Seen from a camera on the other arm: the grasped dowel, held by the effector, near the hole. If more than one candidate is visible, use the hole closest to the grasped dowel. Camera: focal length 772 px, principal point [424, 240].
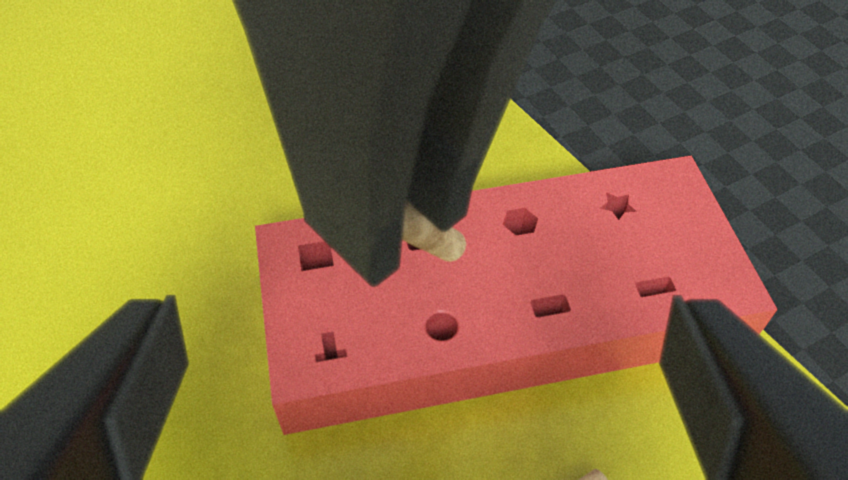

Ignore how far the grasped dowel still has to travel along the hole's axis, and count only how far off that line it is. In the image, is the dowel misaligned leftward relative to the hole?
No

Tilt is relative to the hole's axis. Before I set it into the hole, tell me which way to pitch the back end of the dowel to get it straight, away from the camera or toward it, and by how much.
Away from the camera by 25°

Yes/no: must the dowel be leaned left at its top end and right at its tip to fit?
no

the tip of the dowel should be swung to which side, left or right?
left
